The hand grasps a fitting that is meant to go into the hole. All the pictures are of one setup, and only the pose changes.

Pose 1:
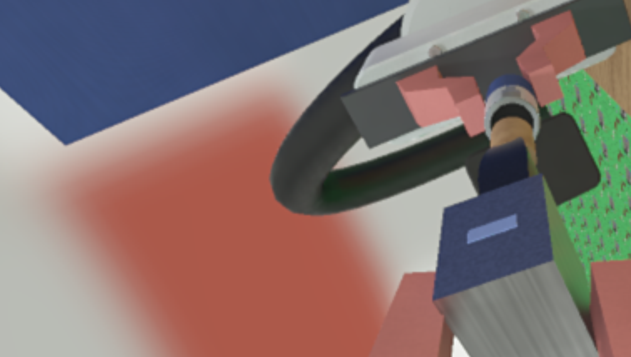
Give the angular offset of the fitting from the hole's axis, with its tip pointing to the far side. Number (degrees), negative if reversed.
-8
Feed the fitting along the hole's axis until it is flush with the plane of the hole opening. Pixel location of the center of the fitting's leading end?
(511, 117)

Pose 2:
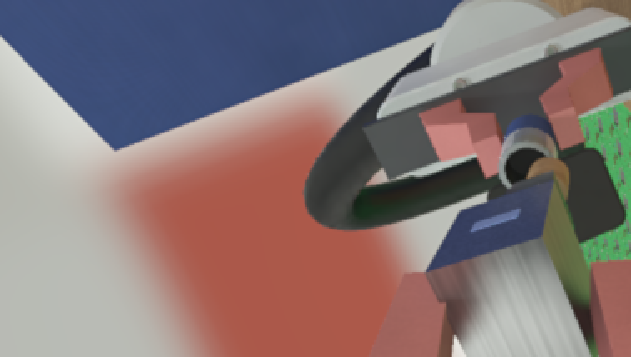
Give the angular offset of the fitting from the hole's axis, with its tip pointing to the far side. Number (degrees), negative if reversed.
2
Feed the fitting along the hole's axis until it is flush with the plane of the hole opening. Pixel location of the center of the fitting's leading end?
(549, 173)
